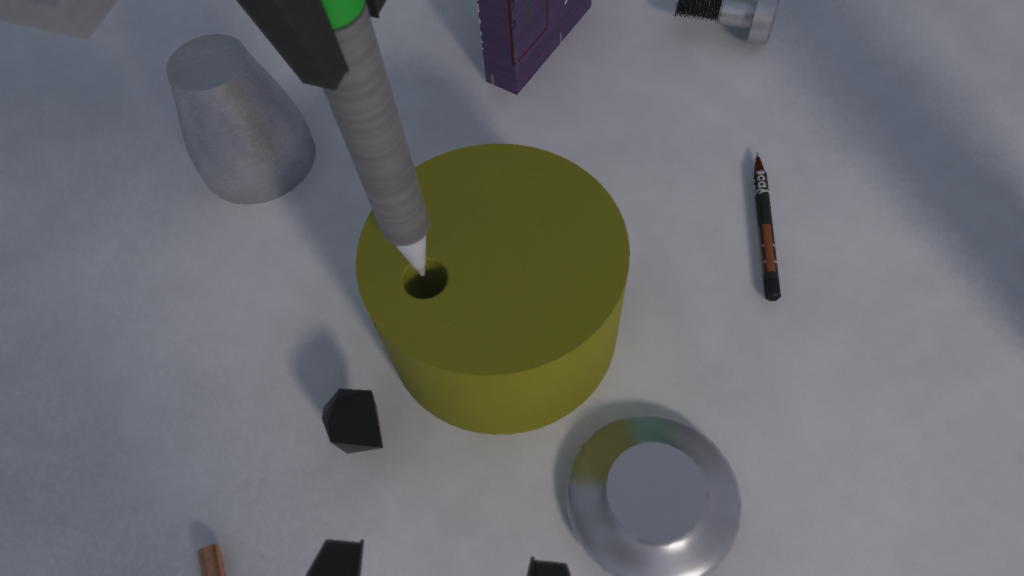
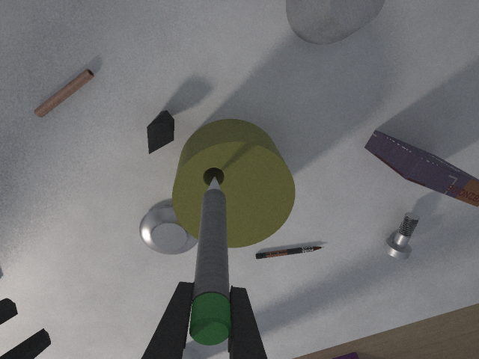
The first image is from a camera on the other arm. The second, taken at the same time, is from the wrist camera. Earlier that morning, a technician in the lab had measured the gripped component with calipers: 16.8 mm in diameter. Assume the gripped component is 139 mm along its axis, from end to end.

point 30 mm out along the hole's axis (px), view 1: [411, 234]
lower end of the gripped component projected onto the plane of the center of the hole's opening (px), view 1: [423, 276]
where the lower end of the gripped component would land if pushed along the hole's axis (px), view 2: [214, 176]
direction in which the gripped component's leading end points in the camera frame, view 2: [-0.06, -0.46, 0.89]
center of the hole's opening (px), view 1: [425, 278]
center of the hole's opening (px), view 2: [214, 177]
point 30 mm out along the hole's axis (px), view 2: [214, 195]
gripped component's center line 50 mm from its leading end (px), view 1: [396, 198]
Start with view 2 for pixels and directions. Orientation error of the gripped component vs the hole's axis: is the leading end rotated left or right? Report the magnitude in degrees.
right, 2°
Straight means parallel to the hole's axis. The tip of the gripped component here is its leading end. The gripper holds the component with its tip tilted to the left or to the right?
The tip is tilted to the right.
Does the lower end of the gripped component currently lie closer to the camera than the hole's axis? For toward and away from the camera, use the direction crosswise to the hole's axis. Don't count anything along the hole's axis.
yes
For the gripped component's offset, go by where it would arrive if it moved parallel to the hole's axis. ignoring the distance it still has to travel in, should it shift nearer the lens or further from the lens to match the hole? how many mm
further from the lens, 1 mm
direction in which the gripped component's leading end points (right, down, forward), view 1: [0.06, 0.47, 0.88]
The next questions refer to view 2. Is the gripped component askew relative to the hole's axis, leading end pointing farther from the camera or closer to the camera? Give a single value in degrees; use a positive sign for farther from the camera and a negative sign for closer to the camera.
0
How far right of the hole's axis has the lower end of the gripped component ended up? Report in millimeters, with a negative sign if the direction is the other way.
+1
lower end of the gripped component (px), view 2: [214, 177]
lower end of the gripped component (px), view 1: [422, 274]
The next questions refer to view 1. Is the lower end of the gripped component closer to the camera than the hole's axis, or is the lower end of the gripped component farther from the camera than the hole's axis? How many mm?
farther, 1 mm
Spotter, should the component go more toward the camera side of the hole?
Yes
